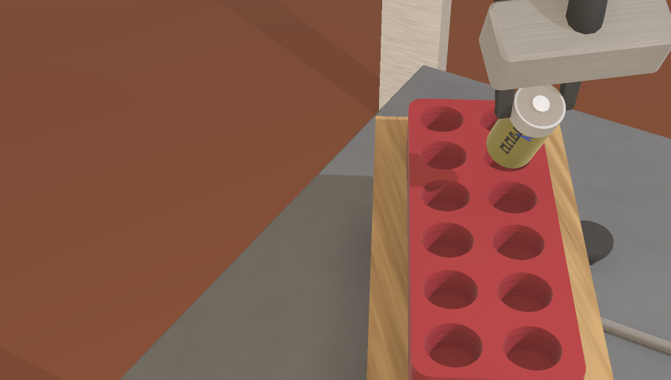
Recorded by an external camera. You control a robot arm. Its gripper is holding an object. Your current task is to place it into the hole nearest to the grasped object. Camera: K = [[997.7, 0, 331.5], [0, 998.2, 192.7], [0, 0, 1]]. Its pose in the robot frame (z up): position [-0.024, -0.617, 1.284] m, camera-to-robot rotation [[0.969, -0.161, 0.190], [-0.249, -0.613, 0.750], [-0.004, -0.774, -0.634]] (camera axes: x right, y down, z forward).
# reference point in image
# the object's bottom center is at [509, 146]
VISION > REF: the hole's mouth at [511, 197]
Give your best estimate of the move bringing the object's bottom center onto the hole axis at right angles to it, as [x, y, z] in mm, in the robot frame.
[1.8, -7.1, 0.0]

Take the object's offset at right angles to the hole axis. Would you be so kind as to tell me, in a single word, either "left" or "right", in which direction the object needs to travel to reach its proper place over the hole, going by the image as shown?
right

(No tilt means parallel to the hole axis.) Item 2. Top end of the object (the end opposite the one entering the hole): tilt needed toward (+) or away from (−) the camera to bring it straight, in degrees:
-27.1°

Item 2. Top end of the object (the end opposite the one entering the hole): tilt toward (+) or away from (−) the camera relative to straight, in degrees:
27.1°

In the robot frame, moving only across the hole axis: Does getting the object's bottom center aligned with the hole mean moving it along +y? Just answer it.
No

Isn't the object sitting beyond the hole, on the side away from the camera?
Yes

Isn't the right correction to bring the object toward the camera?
Yes
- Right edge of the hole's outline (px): [537, 200]
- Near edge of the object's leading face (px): [503, 167]
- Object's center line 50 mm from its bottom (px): [540, 104]
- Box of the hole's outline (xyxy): [486, 181, 537, 213]
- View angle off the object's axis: 29.9°
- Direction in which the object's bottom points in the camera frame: [-0.13, 0.36, 0.92]
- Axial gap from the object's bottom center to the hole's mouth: 30.0 mm
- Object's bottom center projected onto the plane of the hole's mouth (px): [503, 189]
